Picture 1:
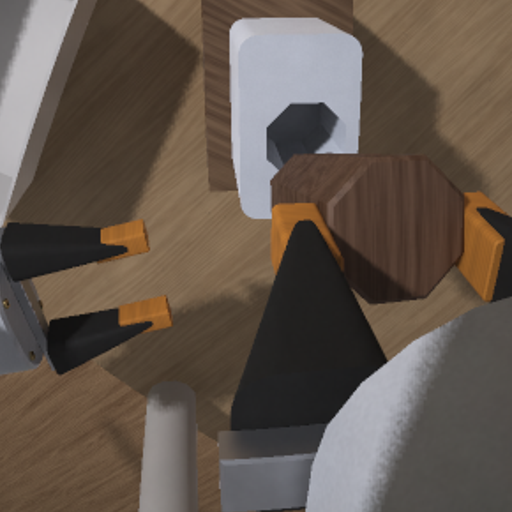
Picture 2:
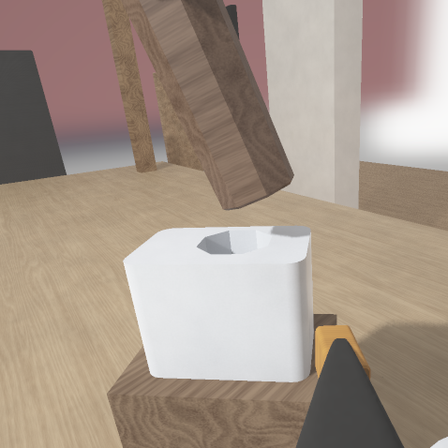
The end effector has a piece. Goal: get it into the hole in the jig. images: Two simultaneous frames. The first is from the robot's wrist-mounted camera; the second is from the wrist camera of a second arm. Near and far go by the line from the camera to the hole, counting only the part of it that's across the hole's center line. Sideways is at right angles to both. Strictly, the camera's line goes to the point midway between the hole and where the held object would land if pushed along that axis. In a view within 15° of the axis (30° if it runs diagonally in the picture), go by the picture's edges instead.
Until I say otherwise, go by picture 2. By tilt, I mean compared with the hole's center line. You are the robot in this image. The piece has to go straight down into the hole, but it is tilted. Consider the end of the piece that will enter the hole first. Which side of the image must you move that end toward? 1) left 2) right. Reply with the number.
1
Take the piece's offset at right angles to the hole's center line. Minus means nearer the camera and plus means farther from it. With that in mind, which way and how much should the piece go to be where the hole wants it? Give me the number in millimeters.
+5 mm
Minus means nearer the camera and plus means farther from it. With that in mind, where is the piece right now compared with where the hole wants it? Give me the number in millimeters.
-5 mm
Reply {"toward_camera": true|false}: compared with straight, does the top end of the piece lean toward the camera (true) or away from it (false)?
{"toward_camera": false}
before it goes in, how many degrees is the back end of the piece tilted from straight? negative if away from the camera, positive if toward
-5°
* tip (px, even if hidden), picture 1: (311, 195)
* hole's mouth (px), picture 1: (306, 142)
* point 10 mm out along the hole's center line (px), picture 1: (311, 149)
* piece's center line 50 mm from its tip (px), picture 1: (342, 207)
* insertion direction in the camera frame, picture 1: [-0.04, -0.33, 0.94]
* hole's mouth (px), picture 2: (234, 241)
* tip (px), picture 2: (260, 194)
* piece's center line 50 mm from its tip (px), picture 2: (210, 83)
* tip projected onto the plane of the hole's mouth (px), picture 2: (263, 242)
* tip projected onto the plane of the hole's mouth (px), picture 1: (301, 173)
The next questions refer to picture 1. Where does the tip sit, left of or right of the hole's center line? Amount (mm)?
left, 8 mm
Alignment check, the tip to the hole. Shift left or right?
right
